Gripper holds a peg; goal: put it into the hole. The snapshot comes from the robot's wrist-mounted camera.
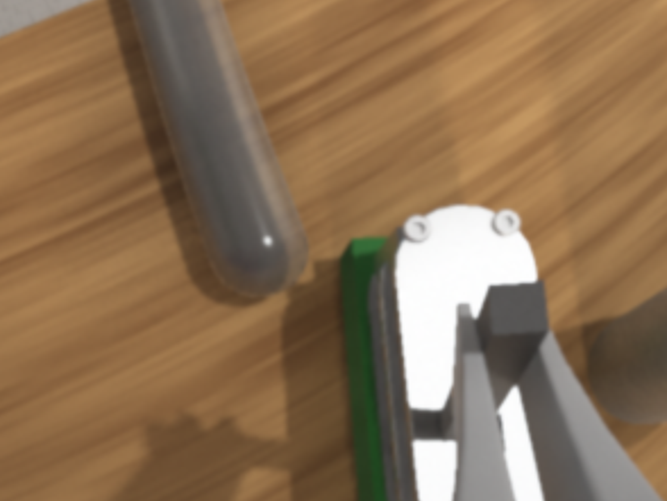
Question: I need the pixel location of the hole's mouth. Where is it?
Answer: (483,435)
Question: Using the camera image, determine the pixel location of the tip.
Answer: (460,425)
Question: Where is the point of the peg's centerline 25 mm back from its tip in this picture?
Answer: (473,398)
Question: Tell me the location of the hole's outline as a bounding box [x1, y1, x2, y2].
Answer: [461, 413, 506, 456]
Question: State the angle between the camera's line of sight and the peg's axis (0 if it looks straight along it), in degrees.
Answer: 13 degrees
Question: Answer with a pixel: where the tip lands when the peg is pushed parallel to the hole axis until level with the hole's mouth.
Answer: (458,425)
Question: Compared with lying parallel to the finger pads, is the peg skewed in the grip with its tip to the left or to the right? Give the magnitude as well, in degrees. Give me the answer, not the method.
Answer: 0 degrees
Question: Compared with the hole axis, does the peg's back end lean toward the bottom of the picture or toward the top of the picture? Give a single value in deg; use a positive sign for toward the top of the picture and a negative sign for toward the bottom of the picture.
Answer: 10
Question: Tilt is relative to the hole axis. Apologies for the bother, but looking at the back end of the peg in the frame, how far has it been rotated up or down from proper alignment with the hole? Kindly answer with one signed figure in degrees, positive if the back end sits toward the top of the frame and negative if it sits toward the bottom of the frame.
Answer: +10°
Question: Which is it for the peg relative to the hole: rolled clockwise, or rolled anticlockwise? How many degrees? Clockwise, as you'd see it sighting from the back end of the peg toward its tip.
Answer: clockwise, 5 degrees
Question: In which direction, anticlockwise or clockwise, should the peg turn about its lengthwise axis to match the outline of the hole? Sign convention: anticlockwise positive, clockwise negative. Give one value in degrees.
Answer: 5
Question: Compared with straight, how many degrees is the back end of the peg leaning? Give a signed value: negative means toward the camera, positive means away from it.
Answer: -8°
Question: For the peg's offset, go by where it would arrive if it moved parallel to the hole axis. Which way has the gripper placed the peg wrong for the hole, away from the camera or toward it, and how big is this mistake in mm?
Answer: Toward the camera, 4.6 mm.
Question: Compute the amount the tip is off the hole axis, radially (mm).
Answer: 5.6 mm
